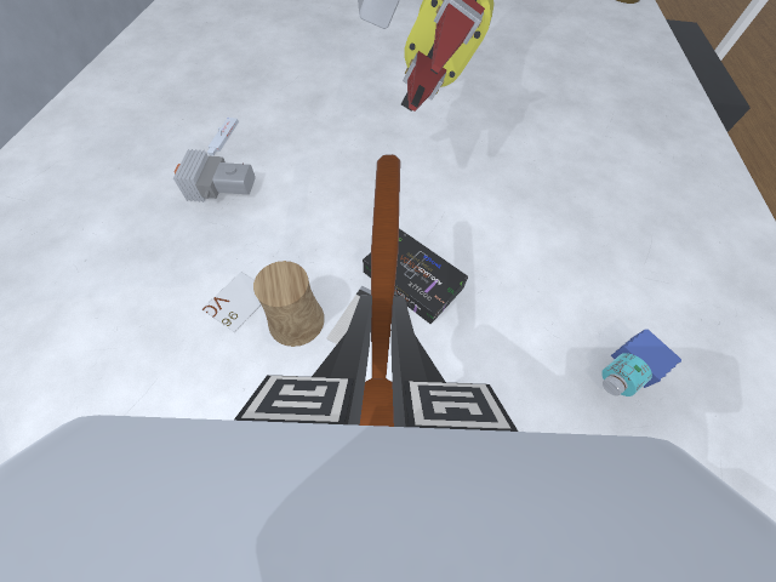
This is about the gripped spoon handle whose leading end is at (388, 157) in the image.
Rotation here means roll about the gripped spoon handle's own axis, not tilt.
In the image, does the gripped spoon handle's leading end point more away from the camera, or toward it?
Away
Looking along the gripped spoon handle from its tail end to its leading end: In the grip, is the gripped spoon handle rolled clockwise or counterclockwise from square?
Counterclockwise
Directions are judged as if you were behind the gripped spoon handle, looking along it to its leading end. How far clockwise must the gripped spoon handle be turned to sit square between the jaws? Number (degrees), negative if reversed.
10
